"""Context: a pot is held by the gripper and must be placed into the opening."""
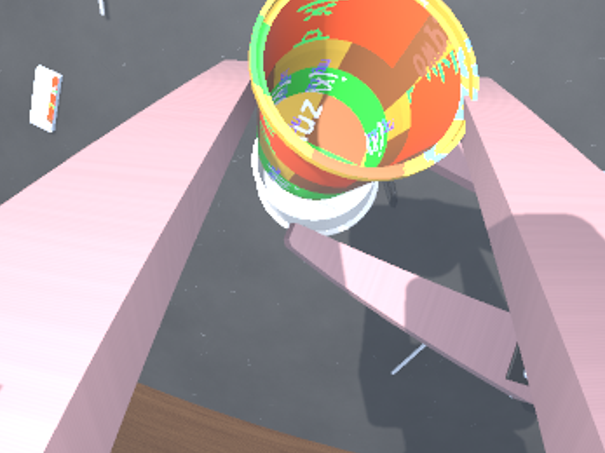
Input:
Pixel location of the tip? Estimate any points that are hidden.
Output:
(314, 143)
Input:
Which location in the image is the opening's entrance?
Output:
(314, 157)
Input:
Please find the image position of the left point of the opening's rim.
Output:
(257, 164)
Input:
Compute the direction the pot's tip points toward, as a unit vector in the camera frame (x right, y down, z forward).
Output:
[-0.28, 0.36, 0.89]
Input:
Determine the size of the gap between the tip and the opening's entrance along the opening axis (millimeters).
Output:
31.8 mm
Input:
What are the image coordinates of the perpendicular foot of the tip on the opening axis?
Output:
(310, 121)
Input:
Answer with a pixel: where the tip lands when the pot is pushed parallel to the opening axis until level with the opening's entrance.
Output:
(318, 175)
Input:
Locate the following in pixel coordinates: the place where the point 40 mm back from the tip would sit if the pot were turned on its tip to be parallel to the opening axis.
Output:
(305, 77)
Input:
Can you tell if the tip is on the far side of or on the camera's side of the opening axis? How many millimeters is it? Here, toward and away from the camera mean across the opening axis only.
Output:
camera's side, 5.8 mm
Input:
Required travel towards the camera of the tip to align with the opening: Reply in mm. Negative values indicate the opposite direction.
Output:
-5.8
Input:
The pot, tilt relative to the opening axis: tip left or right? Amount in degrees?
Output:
left, 14.0°
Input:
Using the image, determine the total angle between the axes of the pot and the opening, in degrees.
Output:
14.0°
